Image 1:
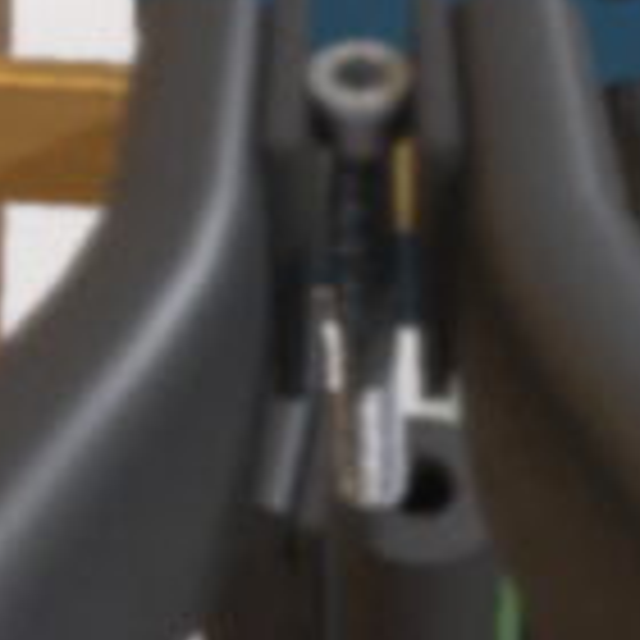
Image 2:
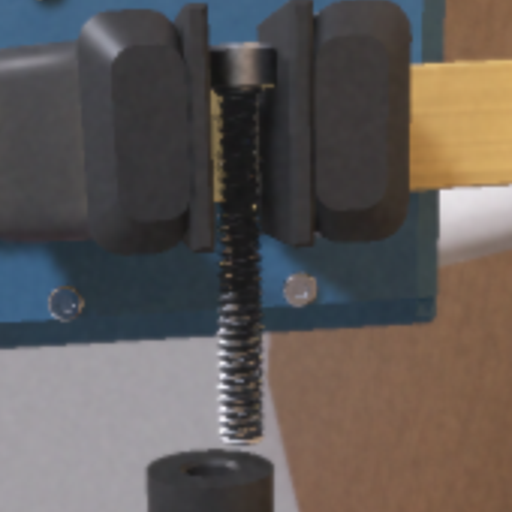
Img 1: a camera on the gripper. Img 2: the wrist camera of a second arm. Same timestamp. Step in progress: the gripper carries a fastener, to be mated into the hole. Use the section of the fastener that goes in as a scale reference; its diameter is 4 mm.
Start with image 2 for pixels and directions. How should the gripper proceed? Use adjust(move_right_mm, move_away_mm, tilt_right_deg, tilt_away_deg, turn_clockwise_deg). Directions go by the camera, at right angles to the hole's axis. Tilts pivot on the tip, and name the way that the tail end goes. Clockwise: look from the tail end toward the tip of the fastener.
adjust(-2.8, -1.7, -1, 0, 0)
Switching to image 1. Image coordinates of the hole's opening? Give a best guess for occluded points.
(419, 484)
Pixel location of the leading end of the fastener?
(372, 482)
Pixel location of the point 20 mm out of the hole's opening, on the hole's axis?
(420, 249)
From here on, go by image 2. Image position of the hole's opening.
(209, 467)
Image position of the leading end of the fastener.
(241, 440)
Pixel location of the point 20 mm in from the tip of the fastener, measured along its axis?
(239, 203)
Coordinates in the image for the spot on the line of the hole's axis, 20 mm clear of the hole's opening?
(202, 230)
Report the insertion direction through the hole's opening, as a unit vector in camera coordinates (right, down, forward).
[0.04, 0.96, 0.28]
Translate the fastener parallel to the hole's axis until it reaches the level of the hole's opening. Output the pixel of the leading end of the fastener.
(242, 460)
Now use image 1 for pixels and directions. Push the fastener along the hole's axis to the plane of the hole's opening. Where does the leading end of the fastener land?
(372, 503)
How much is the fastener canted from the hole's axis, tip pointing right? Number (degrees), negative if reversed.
0.6
